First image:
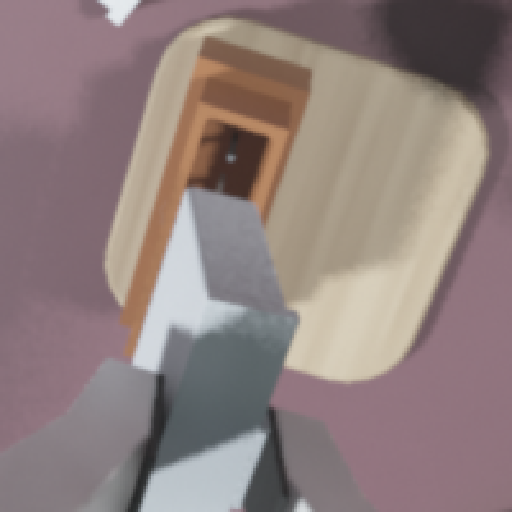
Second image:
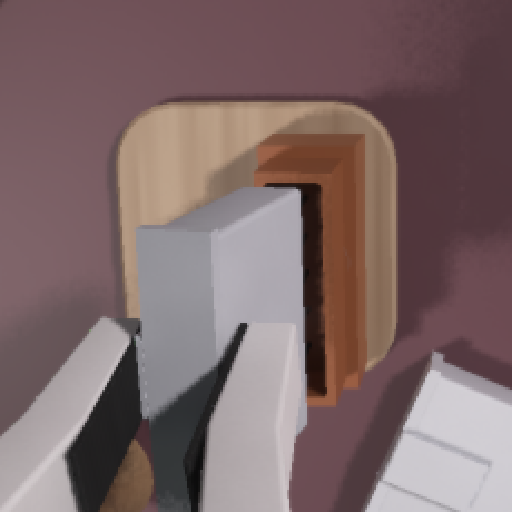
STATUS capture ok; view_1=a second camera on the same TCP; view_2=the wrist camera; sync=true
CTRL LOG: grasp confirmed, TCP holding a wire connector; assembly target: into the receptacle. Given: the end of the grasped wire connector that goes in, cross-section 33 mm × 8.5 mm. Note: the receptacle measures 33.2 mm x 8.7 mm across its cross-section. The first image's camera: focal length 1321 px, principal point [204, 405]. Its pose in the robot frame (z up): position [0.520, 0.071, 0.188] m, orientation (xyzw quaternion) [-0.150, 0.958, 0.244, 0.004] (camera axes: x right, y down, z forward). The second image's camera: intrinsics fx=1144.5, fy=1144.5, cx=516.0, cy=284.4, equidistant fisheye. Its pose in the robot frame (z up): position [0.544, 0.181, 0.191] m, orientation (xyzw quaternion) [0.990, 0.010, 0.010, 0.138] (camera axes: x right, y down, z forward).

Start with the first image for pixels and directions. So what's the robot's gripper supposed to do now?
Tilt the wire connector's tail end 10° left, pivoting on its leading end. Move the wire connector 2.7 mm towards the camera. Then push it straight in.
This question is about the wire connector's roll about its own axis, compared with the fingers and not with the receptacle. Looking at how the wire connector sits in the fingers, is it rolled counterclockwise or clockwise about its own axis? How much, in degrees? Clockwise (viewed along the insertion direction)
0°
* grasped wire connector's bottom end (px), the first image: [182, 321]
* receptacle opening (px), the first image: [202, 248]
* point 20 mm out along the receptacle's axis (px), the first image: [187, 311]
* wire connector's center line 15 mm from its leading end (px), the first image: [190, 385]
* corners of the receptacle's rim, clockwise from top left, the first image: [206, 116], [274, 137], [198, 368], [135, 349]
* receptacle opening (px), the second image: [294, 292]
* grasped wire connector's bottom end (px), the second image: [274, 309]
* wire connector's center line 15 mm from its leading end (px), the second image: [231, 343]
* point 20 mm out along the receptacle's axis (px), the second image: [269, 335]
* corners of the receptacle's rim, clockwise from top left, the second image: [262, 182], [321, 182], [327, 398], [271, 396]
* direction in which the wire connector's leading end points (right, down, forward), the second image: [0.15, -0.26, 0.95]
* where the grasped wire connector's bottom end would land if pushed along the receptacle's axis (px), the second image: [295, 274]
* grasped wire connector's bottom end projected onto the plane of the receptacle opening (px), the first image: [194, 266]
